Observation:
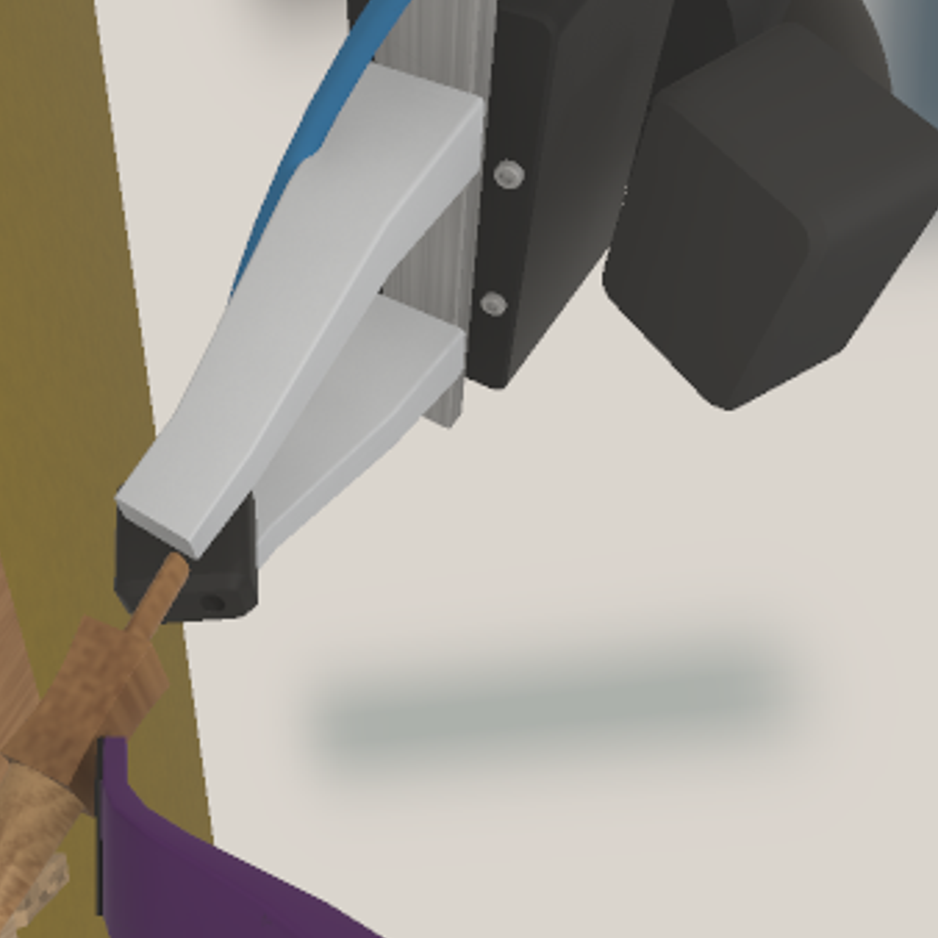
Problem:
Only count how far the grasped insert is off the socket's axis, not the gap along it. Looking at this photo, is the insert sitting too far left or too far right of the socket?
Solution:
It's sitting too far left.
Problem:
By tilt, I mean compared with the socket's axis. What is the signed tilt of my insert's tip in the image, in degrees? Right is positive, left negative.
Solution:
28°
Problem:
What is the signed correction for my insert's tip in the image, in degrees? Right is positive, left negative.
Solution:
-28°
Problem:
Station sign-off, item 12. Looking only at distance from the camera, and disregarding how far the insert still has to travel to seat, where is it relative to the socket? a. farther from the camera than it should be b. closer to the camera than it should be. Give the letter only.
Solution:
b
